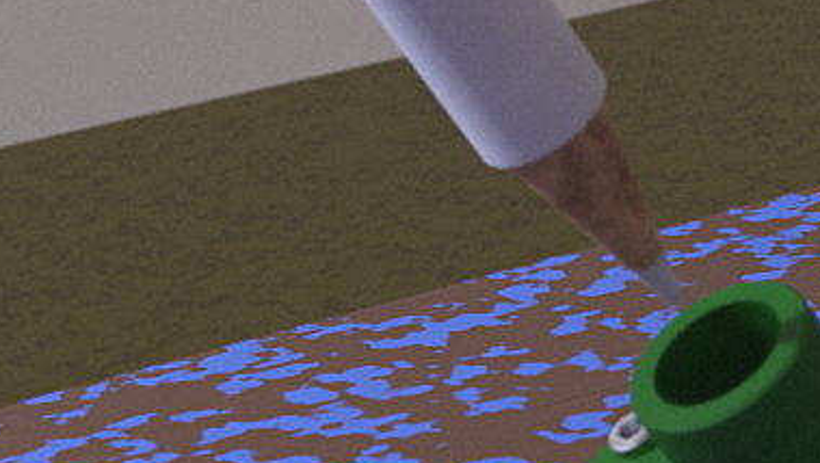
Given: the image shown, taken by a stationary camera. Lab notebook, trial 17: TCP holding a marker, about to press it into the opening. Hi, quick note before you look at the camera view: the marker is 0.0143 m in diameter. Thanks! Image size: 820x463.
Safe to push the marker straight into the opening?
Yes. It's lined up and straight, so push it straight in.
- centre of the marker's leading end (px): (677,301)
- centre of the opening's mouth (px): (716,352)
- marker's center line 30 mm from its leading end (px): (522,88)
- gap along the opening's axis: 7.8 mm
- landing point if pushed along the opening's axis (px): (715,353)
